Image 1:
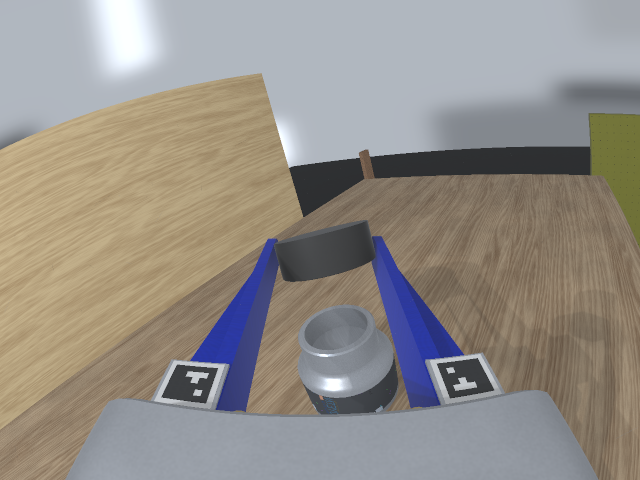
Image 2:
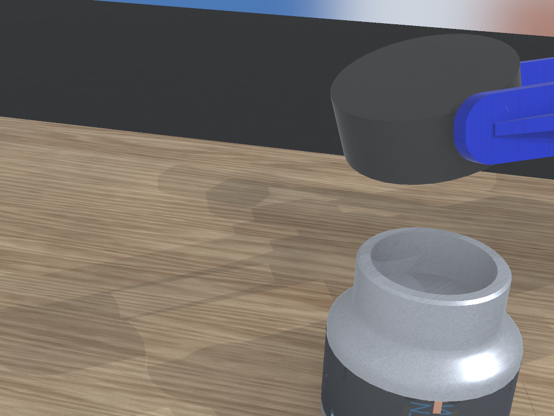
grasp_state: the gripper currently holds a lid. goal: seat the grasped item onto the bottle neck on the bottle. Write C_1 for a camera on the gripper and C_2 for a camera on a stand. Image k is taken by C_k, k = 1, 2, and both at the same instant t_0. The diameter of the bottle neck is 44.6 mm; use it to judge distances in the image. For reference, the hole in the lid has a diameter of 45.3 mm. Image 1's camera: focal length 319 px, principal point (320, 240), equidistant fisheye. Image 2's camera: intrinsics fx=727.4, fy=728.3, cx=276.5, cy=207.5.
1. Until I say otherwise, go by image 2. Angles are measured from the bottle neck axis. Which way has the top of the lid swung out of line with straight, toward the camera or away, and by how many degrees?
Toward the camera, 12°

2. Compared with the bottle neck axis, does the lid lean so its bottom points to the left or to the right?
right

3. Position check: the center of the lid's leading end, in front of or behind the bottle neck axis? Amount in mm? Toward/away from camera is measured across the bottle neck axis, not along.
behind, 2.9 mm

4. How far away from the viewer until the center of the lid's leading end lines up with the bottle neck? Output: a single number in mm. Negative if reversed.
-2.9
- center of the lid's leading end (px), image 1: (329, 266)
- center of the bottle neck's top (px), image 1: (335, 327)
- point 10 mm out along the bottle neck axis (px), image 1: (331, 313)
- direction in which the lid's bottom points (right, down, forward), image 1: [0.25, 0.97, 0.07]
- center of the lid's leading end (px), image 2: (431, 135)
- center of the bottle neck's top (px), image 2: (433, 260)
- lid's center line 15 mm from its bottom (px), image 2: (423, 86)
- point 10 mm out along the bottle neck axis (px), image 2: (437, 230)
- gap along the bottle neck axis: 37.2 mm
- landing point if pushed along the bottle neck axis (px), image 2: (415, 253)
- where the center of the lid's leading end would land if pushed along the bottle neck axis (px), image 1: (345, 322)

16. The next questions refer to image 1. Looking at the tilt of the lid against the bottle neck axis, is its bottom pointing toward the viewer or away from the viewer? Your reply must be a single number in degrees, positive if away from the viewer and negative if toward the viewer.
-18

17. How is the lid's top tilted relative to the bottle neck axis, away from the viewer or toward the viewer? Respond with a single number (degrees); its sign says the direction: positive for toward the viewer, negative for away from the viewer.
-18
